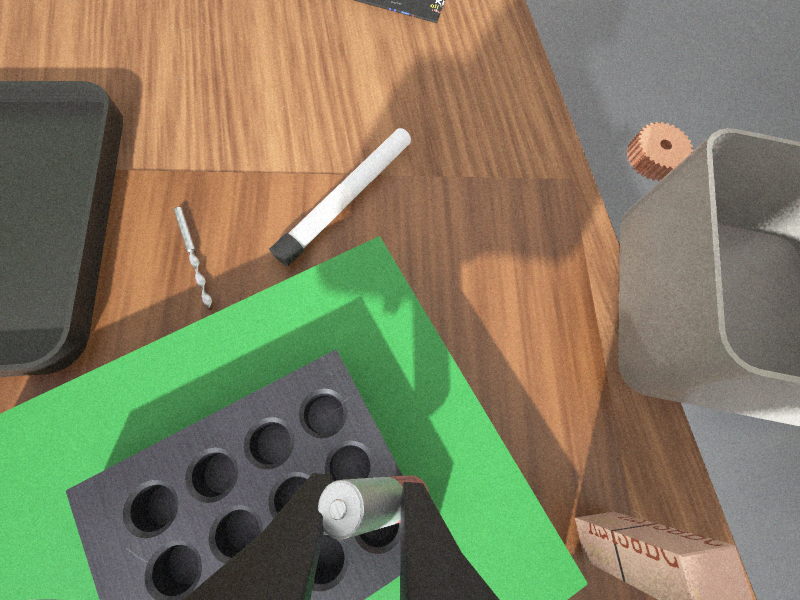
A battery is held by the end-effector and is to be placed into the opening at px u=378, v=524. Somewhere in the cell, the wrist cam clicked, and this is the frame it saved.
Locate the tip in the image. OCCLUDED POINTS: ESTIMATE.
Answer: (411, 496)
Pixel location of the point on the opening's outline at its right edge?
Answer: (399, 524)
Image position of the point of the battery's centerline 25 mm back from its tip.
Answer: (381, 501)
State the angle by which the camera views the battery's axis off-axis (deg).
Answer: 23
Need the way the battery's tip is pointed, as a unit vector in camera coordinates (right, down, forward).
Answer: [0.41, 0.33, 0.85]
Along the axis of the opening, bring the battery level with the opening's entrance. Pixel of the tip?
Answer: (410, 494)
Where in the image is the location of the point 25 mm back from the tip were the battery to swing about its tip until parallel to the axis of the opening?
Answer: (419, 505)
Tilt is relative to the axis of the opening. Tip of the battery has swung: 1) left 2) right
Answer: 2
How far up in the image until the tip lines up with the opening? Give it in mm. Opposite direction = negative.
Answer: -9.9
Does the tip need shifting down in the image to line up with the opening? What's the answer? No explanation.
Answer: Yes
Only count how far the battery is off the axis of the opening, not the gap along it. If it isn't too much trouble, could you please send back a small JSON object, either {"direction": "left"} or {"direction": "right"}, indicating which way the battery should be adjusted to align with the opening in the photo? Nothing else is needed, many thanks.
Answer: {"direction": "left"}
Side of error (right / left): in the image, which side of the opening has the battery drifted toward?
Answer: Right
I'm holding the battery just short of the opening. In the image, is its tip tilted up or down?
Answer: Down
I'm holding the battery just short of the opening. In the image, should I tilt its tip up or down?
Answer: Up
